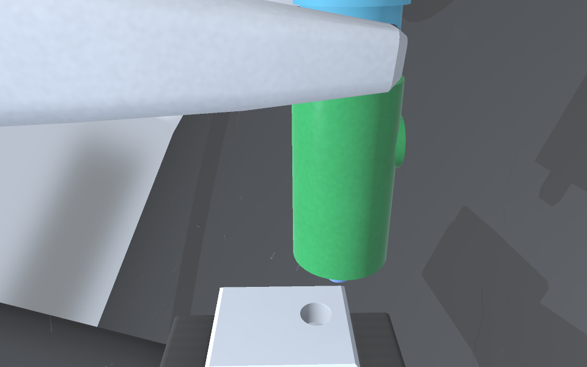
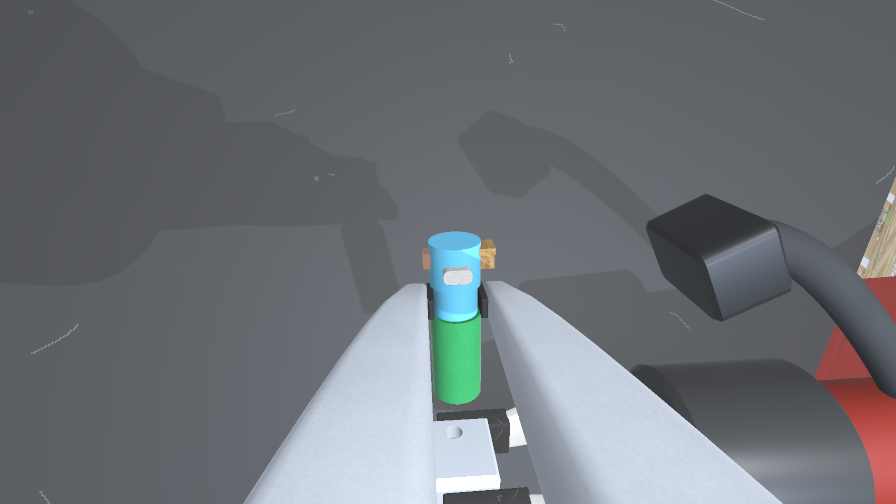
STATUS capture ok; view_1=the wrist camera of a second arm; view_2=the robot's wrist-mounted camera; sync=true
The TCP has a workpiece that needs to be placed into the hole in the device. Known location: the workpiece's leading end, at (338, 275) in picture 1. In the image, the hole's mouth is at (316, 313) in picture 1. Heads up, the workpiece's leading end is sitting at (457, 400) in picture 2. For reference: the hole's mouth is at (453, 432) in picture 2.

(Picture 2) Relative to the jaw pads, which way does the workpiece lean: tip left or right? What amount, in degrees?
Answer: 1° right
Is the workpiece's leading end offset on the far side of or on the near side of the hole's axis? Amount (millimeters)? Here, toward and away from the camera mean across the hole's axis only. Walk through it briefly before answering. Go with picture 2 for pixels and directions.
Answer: Picture 2: tip at (457, 400), hole at (453, 432)
Picture 1: tip at (338, 275), hole at (316, 313)
Let g be the gap along the axis, d the offset away from picture 2's camera, and s the offset to the right in picture 2
s ≈ 1.4 mm
In picture 2 it looks 11.1 mm out along the axis: 0.73 g + 0.69 d = 11.1
In picture 1 it looks 4.0 mm across the axis (right is positive): 1.0 d + 0.01 s = 4.0
Solving: g = 11.4 mm, d = 4.0 mm
Answer: 4.0 mm to the far side
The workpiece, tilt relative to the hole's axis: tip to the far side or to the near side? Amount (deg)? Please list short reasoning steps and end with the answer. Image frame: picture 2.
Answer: Tip at (457, 400)
50 mm back along its center line: (455, 279)
If it were straight, that would be at (457, 279)
The difference has a component of 0.8 px to the near side
At about 1.27 px/mm, that's 0.8 / 1.27 = 0.6 mm
Its tail end leans asin(0.6 / 50) = 1° that way, so its tip points to the far side
Answer: 1° to the far side
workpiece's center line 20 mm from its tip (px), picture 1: (342, 182)
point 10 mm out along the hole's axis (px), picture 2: (453, 410)
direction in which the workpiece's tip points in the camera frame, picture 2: [0.02, 0.93, 0.38]
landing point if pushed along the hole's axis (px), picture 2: (457, 424)
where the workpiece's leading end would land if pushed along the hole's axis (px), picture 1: (335, 319)
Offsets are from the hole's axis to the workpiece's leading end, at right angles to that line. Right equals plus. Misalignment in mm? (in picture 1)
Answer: 4.1 mm
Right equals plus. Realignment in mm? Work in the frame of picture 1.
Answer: -4.1 mm
